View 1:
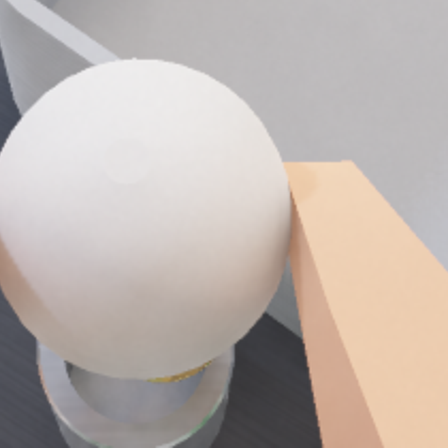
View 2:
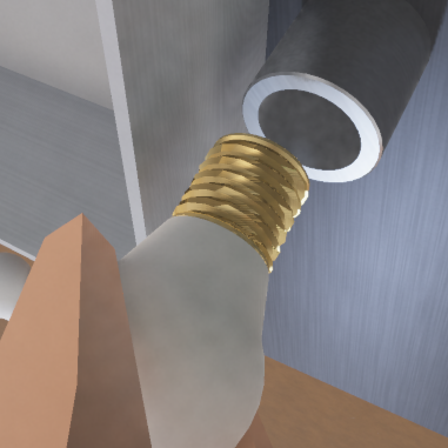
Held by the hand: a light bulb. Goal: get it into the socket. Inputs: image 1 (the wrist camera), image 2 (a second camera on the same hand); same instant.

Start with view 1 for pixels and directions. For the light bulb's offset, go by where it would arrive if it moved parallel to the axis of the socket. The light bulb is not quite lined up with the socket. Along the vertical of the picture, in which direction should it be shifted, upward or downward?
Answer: Downward
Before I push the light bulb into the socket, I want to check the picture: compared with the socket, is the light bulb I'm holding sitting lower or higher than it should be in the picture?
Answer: higher
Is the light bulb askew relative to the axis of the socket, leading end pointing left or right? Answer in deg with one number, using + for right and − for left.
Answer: 3
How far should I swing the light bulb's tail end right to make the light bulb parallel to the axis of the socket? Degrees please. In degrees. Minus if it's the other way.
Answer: 3
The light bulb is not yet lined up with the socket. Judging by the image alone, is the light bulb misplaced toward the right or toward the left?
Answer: Toward the right
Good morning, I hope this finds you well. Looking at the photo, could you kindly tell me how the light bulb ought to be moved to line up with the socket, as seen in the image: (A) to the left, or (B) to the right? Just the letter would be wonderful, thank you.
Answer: A
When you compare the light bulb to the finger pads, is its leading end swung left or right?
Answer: right
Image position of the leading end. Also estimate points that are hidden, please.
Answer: (163, 309)
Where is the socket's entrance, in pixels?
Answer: (135, 343)
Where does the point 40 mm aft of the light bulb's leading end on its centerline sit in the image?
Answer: (135, 197)
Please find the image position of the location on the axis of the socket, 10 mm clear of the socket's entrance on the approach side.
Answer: (133, 323)
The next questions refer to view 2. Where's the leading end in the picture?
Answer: (261, 167)
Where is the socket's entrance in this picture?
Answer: (307, 131)
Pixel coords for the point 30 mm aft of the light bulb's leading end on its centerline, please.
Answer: (173, 328)
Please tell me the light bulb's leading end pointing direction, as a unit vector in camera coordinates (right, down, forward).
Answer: [0.48, -0.73, 0.49]
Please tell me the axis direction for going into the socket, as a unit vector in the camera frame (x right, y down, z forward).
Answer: [0.51, -0.69, 0.51]
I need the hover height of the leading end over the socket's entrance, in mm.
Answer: 12.0 mm
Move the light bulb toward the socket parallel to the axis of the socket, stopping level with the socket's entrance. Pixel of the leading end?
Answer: (292, 117)
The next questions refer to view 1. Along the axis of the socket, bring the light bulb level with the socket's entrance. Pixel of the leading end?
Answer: (163, 333)
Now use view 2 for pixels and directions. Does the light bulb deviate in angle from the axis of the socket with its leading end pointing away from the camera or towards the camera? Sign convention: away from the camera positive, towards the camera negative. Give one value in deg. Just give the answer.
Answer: -2
